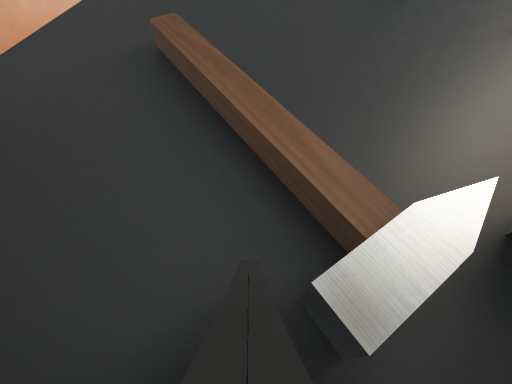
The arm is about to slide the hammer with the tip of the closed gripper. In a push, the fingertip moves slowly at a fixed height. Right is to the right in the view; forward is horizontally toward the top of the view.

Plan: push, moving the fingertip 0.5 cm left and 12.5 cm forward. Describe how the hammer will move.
It slides, and turns clockwise by about 10° (seen from above).

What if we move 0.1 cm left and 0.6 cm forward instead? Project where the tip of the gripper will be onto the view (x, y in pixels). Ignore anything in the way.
(246, 259)

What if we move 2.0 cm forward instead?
(249, 228)
